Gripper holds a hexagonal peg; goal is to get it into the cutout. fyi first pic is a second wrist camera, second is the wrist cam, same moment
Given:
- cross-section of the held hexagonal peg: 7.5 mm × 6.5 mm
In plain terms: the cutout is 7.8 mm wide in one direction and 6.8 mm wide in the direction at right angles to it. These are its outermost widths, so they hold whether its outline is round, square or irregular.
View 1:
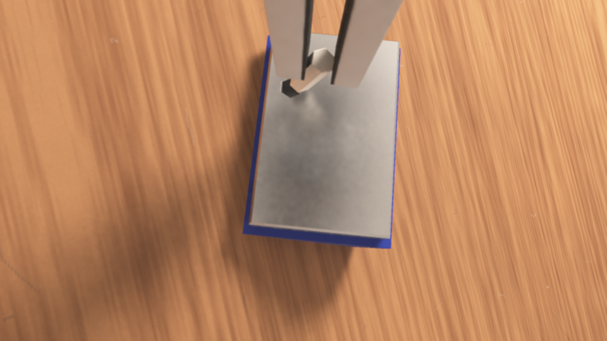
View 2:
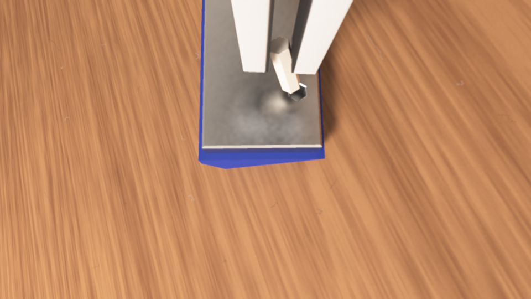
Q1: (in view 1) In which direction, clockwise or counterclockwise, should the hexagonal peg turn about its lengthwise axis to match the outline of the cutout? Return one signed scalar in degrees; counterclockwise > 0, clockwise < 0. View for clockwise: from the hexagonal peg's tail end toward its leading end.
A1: 3
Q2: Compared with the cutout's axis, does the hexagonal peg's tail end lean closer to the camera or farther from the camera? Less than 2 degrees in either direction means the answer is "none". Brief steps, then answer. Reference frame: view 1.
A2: Leading end at [299, 82]
20 mm back along its center line: [318, 65]
If it were straight, that would be at [301, 52]
The difference has a component of 10.9 px closer to the camera
At about 3.13 px/mm, that's 10.9 / 3.13 = 3.5 mm
Its tail end leans asin(3.5 / 20) = 10° that way, so its leading end points farther from the camera
Final answer: Closer
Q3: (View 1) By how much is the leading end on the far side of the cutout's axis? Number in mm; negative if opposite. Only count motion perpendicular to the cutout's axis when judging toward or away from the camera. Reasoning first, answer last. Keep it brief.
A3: View 1: leading end at [299, 82], cutout at [290, 87]
View 2: leading end at [291, 85], cutout at [297, 91]
Let g be the gap along the axis, d the offset away from view 1's camera, and s the offset to the right in view 1
s ≈ 3.1 mm
In view 1 it looks 1.7 mm out along the axis: 0.41 g + 0.91 d - 0.02 s = 1.7
In view 2 it looks 1.5 mm out along the axis: 0.39 g - 0.84 d - 0.37 s = 1.5
Solving: g = 5.6 mm, d = -0.6 mm
Final answer: -0.6
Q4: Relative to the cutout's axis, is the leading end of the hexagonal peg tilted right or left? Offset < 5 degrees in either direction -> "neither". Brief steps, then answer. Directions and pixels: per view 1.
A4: Leading end at [299, 82]
20 mm back along its center line: [318, 65]
If it were straight, that would be at [301, 52]
The difference has a component of 17.0 px right
At about 3.41 px/mm, that's 17.0 / 3.41 = 5.0 mm
Its tail end leans asin(5.0 / 20) = 14° that way, so its leading end points left
Final answer: Left
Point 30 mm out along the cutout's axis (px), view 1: [290, 42]
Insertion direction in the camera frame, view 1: [-0.02, 0.20, 0.98]
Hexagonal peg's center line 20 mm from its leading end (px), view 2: [281, 54]
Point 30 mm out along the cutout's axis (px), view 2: [309, 55]
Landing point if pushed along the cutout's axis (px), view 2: [289, 90]
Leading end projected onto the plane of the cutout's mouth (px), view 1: [299, 89]
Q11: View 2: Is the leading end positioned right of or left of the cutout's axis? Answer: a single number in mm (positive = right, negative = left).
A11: -3.1
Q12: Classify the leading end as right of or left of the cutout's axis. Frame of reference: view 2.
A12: Left
